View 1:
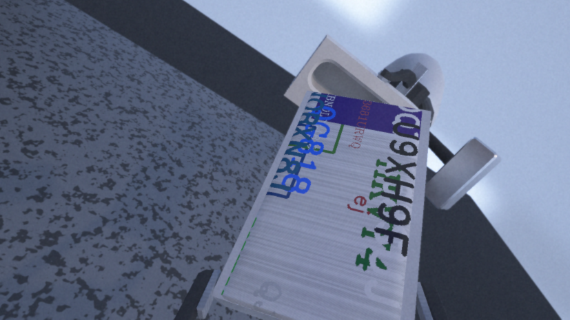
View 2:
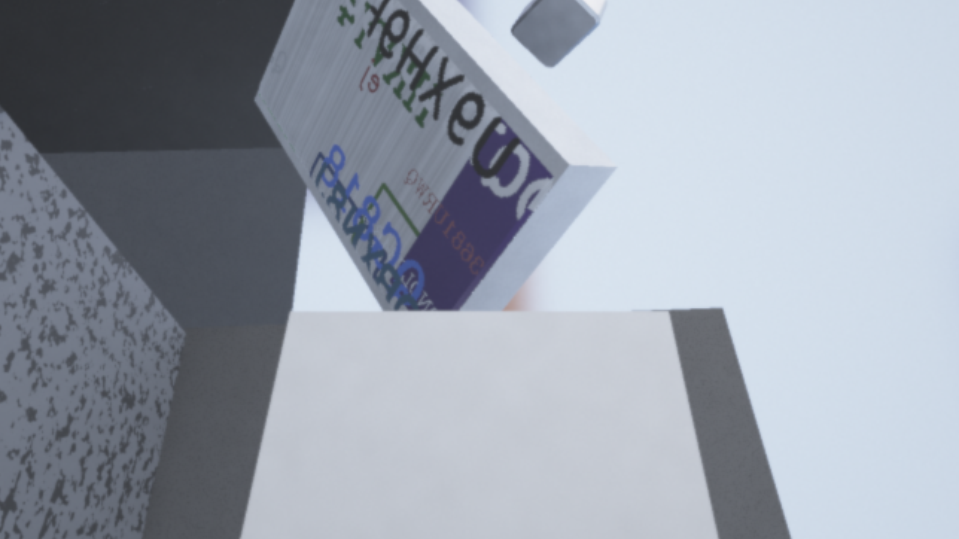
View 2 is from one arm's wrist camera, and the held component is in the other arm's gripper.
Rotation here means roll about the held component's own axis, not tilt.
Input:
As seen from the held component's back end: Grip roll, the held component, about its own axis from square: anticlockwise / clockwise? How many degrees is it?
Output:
anticlockwise, 4°
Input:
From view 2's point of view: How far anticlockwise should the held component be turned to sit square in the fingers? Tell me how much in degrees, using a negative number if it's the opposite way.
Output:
4
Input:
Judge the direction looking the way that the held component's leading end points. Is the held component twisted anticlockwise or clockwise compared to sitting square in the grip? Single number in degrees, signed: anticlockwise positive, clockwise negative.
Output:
4
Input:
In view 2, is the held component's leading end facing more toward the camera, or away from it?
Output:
toward
